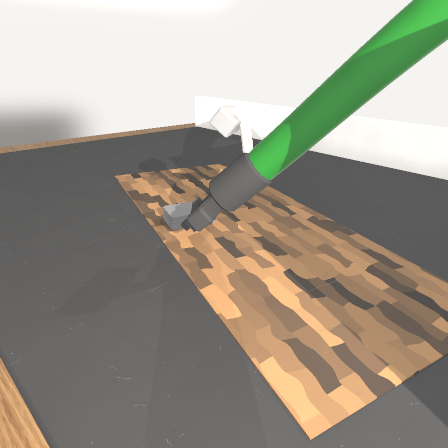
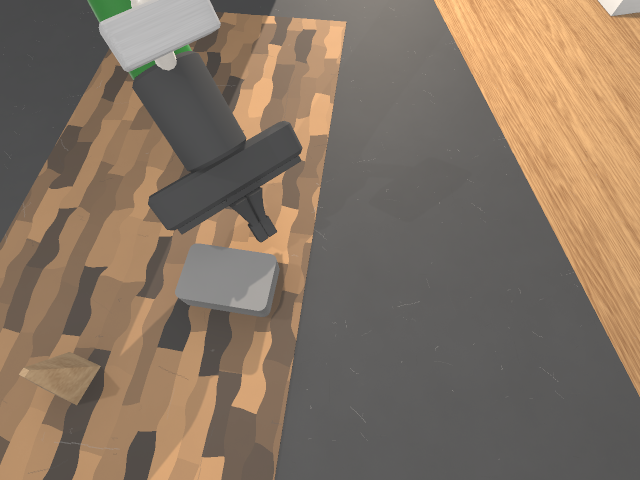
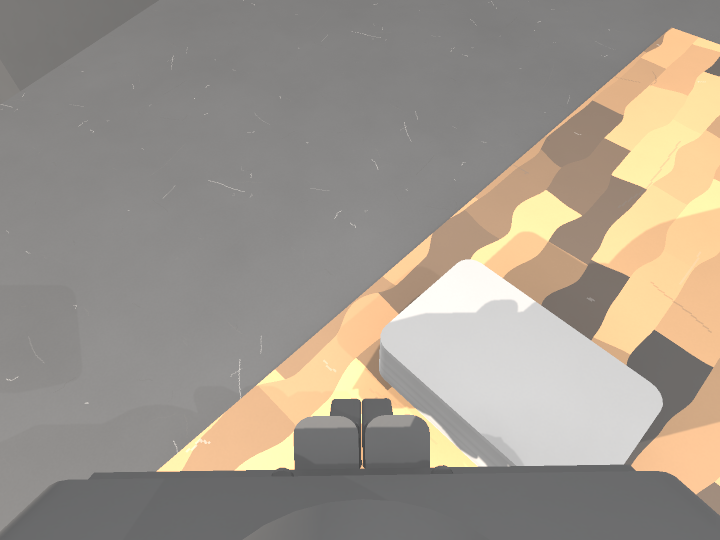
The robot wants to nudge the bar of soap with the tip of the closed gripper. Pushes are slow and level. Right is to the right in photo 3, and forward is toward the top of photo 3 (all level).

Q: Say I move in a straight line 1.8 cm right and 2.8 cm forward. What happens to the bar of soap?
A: It slides, and turns clockwise by about 20° (seen from above).
